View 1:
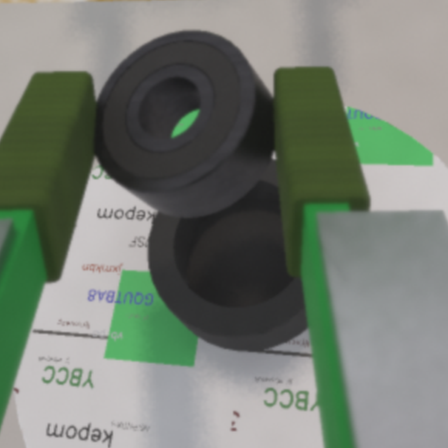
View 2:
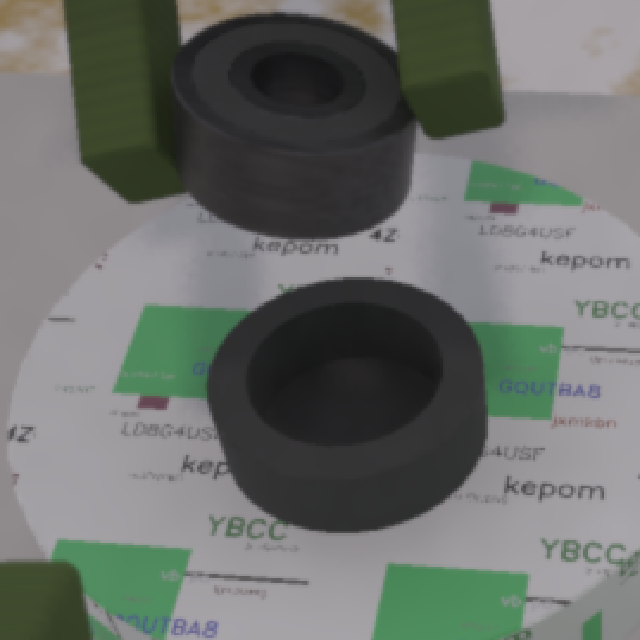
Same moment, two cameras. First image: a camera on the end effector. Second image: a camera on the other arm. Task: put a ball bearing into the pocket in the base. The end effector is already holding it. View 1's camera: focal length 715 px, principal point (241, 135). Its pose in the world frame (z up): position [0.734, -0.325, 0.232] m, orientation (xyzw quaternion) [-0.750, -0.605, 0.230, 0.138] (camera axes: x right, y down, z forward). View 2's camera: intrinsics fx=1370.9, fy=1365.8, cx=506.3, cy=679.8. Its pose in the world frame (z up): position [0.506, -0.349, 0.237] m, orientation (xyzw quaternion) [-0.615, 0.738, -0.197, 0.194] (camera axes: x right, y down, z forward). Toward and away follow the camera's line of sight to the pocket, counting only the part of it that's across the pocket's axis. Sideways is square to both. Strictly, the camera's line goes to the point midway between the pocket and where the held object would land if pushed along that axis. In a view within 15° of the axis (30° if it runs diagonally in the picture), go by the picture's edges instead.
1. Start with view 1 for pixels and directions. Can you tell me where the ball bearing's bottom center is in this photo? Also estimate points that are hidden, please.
(199, 137)
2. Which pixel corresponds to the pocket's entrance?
(239, 240)
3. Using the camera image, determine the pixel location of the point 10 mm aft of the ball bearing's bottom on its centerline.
(175, 113)
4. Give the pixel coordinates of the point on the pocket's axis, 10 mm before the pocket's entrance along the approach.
(231, 223)
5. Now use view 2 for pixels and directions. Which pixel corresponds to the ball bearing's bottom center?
(295, 166)
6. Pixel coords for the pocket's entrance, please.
(344, 371)
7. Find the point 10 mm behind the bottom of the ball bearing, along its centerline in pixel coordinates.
(297, 98)
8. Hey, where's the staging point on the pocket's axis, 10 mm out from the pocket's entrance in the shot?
(335, 325)
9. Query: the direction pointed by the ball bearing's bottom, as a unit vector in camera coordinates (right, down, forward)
[-0.15, 0.57, 0.81]
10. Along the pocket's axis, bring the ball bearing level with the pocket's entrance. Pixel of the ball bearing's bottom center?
(341, 390)
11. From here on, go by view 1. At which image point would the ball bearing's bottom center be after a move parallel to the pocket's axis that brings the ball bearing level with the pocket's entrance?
(240, 223)
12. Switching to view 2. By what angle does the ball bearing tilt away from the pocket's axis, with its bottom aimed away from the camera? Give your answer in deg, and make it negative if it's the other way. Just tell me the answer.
-1
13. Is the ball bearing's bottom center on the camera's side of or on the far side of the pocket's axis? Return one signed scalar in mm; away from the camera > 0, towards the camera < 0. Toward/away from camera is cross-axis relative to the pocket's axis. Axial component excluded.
-4.0
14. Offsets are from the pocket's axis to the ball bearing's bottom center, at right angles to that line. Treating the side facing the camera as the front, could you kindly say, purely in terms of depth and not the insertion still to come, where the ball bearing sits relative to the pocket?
In front of it
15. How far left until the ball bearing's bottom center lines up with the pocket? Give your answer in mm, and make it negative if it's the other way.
-1.0
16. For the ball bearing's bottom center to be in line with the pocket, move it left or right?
Right
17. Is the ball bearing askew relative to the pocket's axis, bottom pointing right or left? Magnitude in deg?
Left, 11°
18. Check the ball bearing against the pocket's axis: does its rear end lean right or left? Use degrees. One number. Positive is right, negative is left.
11
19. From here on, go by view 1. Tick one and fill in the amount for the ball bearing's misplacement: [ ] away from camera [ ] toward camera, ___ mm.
Away from camera, 3.7 mm
